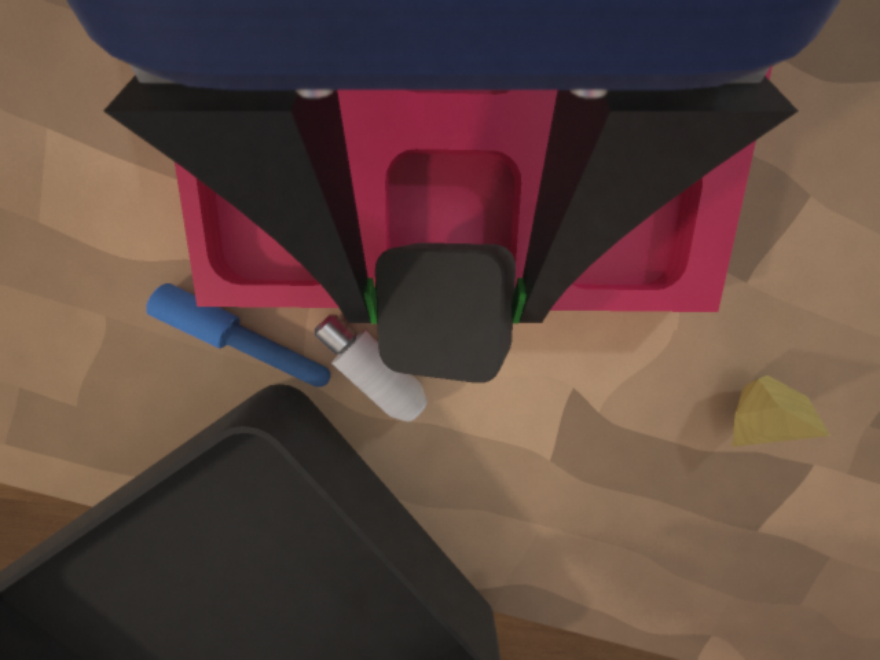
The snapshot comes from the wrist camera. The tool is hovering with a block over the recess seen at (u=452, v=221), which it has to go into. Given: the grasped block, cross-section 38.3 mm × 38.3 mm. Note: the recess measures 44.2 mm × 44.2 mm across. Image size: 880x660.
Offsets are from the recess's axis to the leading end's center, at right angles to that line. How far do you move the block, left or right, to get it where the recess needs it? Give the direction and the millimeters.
1 mm left

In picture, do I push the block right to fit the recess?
No

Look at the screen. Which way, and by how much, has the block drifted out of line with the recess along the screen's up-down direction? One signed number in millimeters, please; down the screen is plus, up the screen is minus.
+26 mm

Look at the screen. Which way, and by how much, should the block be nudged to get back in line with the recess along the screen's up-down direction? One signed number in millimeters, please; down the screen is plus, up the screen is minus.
-26 mm

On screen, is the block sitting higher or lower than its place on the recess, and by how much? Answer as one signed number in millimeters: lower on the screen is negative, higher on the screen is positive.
-26 mm

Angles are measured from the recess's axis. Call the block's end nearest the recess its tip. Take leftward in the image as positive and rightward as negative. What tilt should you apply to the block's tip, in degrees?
20°

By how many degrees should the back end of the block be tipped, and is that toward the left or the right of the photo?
20°, toward the right.

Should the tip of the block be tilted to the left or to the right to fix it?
The tip should be tilted to the left.
